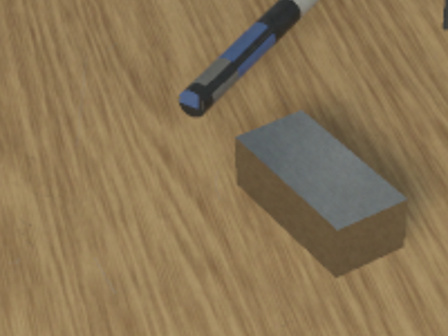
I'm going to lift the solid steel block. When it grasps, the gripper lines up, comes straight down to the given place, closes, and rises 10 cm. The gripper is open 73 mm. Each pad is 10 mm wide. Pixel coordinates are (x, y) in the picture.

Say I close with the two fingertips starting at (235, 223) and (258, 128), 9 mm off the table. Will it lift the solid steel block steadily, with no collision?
No
